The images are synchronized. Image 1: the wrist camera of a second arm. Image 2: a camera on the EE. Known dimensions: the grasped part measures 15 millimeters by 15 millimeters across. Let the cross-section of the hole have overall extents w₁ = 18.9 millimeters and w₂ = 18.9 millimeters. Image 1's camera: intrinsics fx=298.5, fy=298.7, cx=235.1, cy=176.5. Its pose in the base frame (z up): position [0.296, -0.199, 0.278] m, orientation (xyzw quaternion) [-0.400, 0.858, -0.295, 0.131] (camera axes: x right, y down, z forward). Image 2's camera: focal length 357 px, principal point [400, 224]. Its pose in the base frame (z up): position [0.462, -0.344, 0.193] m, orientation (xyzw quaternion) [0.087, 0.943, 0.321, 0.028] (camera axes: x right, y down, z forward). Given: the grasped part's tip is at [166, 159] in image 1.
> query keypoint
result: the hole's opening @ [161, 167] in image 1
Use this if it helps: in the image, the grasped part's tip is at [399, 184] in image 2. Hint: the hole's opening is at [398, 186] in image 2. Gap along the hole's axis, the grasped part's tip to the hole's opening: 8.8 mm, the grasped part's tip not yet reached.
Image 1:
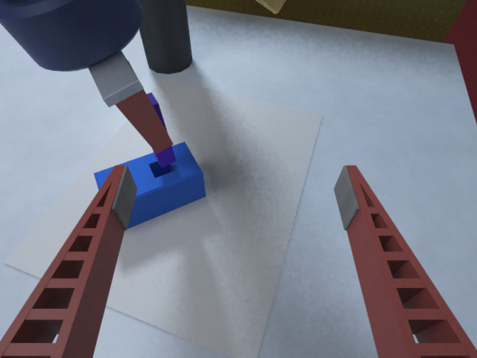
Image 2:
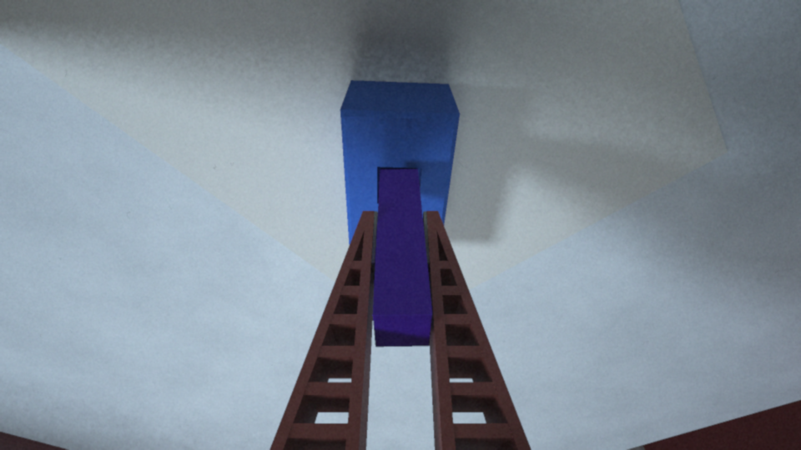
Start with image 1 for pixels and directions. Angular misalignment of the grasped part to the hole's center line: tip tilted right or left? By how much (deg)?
right, 3°
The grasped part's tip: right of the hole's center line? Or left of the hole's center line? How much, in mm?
right, 6 mm
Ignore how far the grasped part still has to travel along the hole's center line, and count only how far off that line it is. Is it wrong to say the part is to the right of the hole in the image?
No
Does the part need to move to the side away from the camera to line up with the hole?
No
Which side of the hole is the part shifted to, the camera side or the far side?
The far side, 1 mm.
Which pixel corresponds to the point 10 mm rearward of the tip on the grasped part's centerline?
[163, 152]
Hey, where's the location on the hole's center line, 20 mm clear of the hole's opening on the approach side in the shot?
[157, 153]
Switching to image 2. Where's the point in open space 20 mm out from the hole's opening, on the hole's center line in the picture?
[398, 213]
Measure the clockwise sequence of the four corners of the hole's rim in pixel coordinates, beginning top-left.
[377, 166], [421, 168], [418, 204], [377, 203]
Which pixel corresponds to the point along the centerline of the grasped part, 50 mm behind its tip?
[401, 278]
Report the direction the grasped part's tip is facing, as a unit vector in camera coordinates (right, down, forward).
[-0.02, -0.65, 0.76]
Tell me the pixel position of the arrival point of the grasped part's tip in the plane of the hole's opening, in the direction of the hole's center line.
[399, 174]
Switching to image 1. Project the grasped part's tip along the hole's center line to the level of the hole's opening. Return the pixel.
[167, 165]
